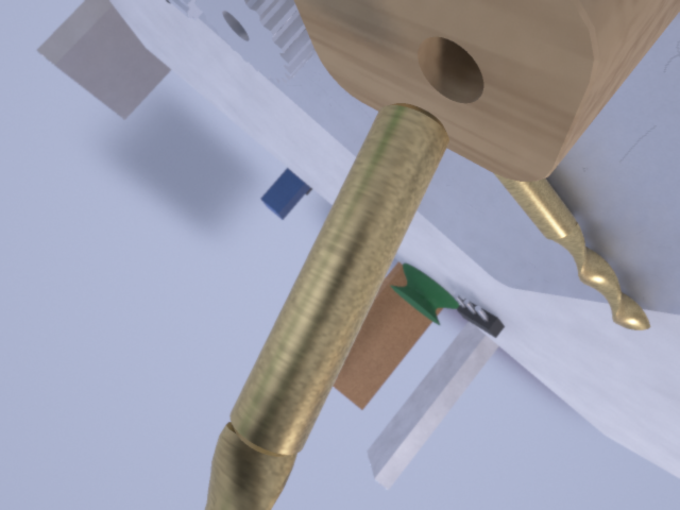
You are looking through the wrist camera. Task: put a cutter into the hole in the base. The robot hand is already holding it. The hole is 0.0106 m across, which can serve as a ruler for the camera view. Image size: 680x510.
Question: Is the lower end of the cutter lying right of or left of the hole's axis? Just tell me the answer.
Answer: Right
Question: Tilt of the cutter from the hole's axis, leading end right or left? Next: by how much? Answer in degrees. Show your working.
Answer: Leading end at [416, 122]
50 mm back along its center line: [247, 469]
If it were straight, that would be at [162, 422]
The difference has a component of 95.7 px right
At about 7.97 px/mm, that's 95.7 / 7.97 = 12.0 mm
Its back end leans asin(12.0 / 50) = 14° that way, so its leading end points left
=> Left, 14°
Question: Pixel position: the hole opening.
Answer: [449, 72]
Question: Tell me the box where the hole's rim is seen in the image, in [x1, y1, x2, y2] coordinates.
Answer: [417, 36, 483, 103]
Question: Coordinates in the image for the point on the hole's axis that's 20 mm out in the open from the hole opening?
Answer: [354, 184]
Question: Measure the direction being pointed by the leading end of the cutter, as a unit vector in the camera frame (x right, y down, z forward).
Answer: [0.44, -0.90, 0.05]
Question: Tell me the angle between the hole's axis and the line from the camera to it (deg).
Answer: 57°
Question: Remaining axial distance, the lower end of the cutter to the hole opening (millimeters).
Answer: 8.1 mm
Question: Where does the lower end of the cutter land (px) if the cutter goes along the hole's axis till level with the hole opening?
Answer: [453, 77]
